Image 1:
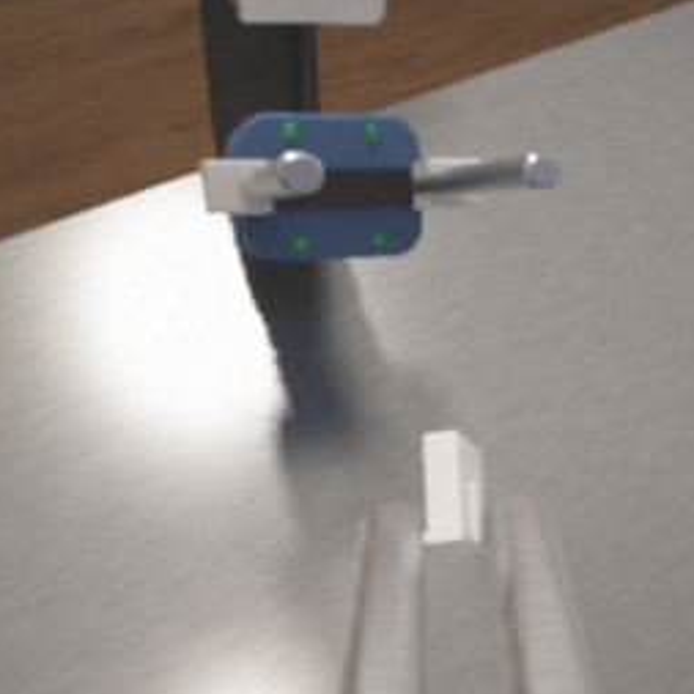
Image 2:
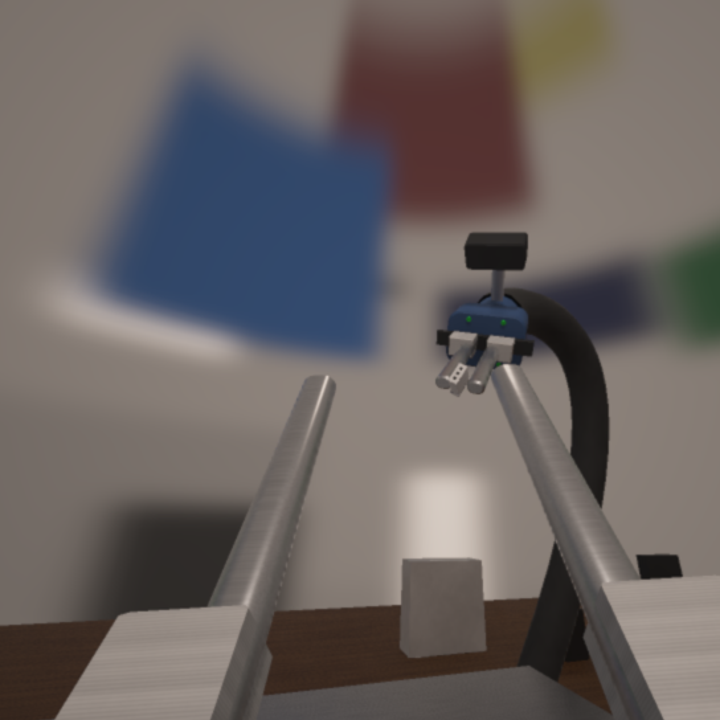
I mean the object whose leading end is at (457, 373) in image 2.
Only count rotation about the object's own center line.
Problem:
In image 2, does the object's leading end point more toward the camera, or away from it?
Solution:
Toward

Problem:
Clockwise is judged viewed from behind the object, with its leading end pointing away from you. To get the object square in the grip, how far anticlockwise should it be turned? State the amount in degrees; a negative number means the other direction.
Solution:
-19
